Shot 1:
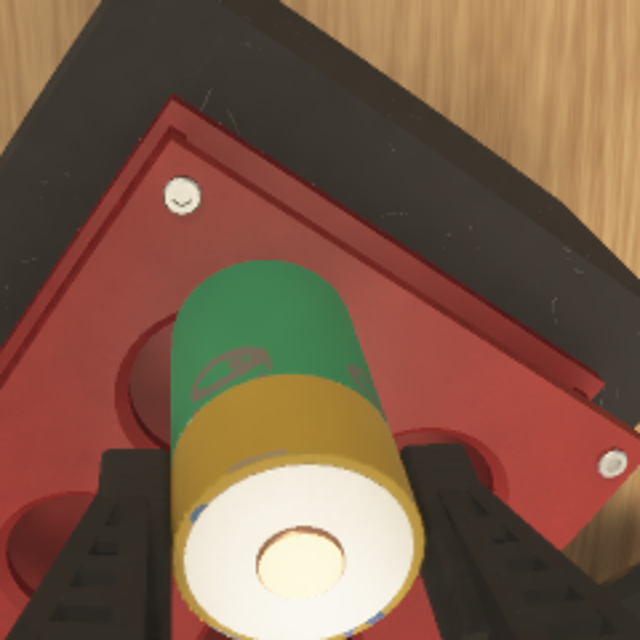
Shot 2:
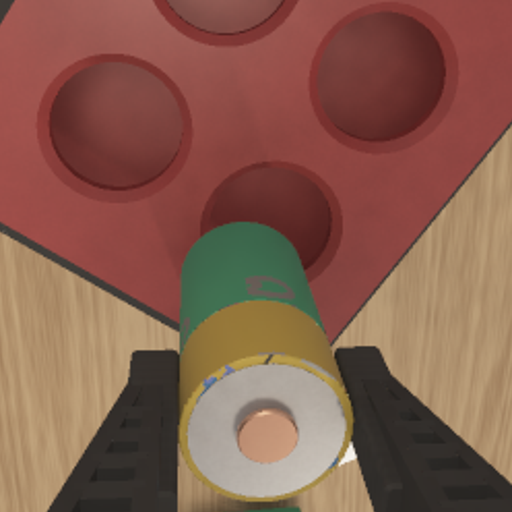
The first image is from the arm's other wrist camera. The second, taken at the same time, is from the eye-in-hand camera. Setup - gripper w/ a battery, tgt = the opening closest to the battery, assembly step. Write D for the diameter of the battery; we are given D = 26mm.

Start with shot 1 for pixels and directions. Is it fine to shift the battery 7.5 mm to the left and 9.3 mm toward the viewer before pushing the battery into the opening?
Not yet. That move goes the wrong way. Move the battery 7.5 mm to the left and 9.3 mm away from the viewer. Then slide it straight in.
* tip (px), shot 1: (262, 342)
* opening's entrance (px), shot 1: (217, 397)
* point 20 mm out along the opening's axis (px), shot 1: (223, 472)
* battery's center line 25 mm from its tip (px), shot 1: (278, 433)
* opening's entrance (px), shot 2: (271, 229)
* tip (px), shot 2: (241, 277)
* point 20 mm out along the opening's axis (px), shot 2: (284, 272)
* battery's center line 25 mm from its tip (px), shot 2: (252, 341)
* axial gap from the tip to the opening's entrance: 2.0 mm
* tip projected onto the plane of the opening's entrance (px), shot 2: (241, 273)
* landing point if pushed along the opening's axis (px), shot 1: (261, 336)
